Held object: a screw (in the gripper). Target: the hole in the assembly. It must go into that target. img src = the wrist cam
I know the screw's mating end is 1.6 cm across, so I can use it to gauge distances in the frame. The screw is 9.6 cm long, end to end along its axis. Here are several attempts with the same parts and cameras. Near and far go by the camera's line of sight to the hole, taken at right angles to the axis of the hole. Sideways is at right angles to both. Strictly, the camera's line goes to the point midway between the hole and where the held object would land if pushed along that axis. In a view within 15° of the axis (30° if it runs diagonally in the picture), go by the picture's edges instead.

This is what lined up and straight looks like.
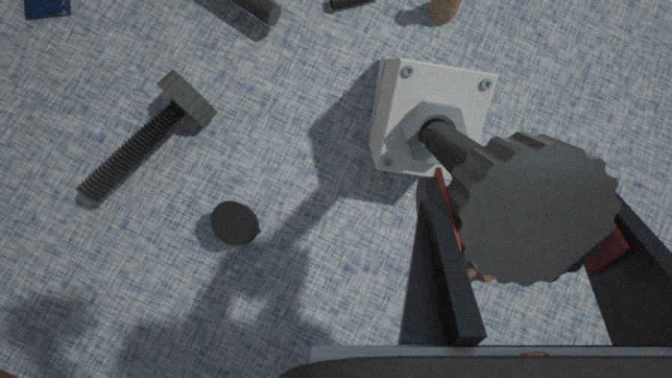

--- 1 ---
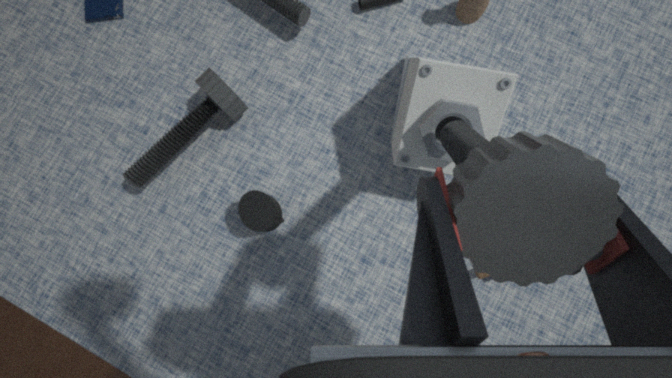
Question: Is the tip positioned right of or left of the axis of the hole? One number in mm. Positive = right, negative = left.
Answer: 0.0

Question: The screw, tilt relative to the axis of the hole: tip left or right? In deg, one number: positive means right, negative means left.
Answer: 0

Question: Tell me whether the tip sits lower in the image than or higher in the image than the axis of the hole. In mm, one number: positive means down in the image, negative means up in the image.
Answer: -0.5
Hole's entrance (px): (452, 133)

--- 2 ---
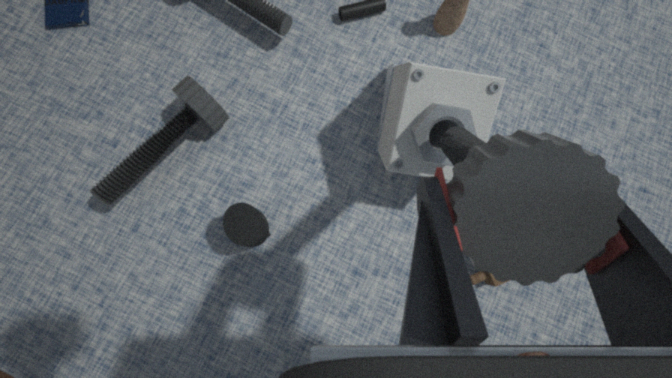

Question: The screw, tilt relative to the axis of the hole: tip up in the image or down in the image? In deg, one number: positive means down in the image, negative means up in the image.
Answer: -3

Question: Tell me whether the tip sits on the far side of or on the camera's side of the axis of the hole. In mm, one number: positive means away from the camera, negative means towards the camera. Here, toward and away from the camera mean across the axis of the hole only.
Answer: +3.1
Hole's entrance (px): (445, 136)

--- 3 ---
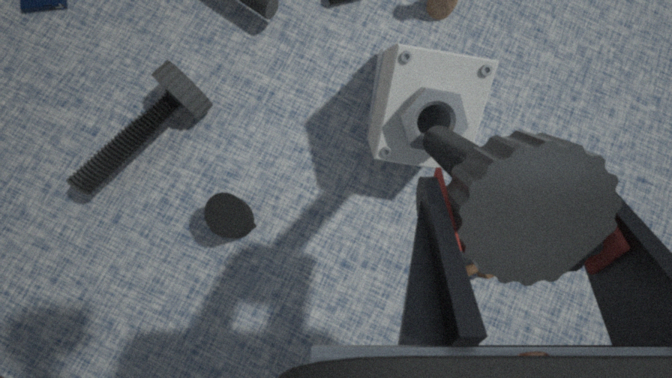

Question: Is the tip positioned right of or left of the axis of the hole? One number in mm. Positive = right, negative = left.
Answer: +1.8

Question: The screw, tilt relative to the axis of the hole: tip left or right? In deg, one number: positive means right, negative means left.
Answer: 0

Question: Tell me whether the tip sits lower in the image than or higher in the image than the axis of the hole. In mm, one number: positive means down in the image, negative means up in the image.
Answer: +9.1
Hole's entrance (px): (434, 122)

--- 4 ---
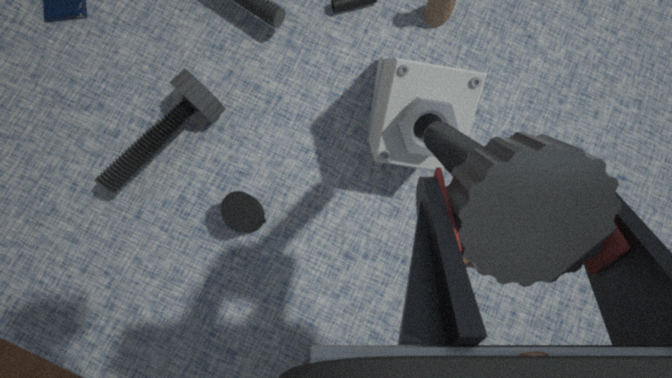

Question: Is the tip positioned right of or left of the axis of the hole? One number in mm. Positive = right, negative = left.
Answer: 0.0

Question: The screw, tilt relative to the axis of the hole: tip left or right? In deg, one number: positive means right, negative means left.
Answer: 0

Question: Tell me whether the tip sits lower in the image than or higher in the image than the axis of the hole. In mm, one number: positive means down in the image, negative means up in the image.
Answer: -0.2
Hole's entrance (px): (429, 129)

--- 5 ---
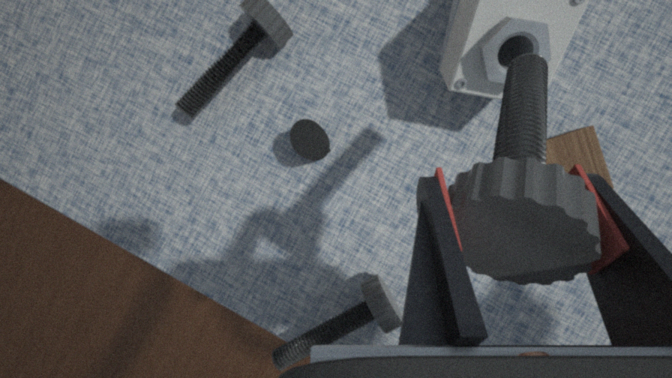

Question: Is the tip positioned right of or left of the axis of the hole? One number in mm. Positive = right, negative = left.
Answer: -4.0

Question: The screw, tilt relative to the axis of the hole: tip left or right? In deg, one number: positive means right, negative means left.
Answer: +13

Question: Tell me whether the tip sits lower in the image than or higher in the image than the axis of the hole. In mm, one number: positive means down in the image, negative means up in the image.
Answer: +1.3
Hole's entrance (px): (516, 53)

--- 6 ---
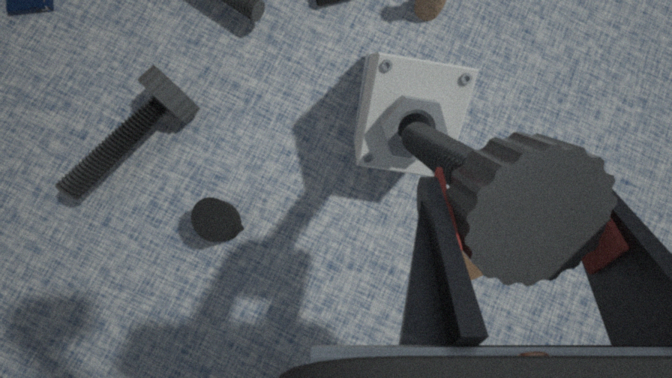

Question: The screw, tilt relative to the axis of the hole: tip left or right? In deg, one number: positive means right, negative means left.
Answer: -7

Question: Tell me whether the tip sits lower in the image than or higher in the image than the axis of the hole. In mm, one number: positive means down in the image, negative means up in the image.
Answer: +2.8
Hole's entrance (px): (415, 130)

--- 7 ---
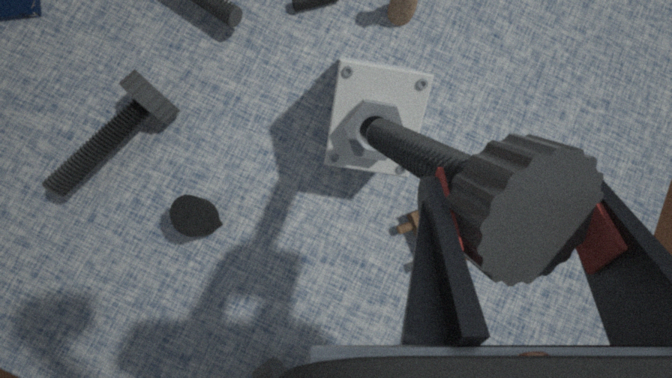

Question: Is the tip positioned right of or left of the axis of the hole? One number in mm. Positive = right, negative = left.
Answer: +0.9

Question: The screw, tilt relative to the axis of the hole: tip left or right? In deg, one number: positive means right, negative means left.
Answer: -20

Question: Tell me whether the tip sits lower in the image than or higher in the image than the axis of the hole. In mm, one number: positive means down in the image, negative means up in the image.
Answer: -2.9
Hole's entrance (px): (375, 132)
